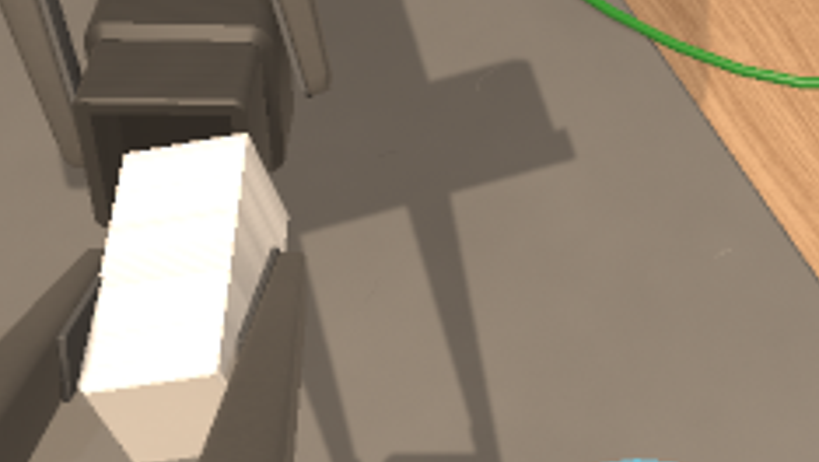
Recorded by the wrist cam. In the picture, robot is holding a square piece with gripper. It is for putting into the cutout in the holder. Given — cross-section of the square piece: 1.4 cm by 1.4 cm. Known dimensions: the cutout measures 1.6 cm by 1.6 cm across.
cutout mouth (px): [168, 168]
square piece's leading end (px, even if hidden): [208, 182]
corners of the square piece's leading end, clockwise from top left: [131, 153], [244, 133], [282, 210], [174, 228]
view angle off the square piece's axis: 49°
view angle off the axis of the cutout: 42°
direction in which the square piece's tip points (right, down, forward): [-0.01, -0.73, 0.69]
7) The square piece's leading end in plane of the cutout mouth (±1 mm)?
no
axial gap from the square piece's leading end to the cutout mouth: 7.0 mm
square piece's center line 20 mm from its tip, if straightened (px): [177, 310]
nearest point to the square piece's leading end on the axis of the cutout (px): [157, 208]
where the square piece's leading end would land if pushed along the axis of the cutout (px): [218, 143]
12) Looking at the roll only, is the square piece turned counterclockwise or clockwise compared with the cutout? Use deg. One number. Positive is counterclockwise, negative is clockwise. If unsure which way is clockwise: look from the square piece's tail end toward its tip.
13
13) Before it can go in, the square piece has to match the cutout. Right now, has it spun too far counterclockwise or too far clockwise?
counterclockwise
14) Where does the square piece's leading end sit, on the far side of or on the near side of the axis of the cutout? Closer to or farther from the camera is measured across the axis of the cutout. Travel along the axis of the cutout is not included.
near side
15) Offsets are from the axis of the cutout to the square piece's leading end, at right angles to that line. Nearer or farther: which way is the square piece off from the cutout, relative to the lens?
Nearer
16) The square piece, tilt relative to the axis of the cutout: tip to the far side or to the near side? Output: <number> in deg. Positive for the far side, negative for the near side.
-7
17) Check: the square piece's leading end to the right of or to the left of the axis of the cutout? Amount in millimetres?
right, 4.8 mm
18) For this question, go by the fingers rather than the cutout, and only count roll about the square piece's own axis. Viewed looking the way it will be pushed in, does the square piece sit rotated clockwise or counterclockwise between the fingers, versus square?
counterclockwise
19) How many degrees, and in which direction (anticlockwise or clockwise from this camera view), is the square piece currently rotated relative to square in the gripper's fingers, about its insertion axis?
13°, anticlockwise
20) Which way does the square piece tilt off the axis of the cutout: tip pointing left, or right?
left
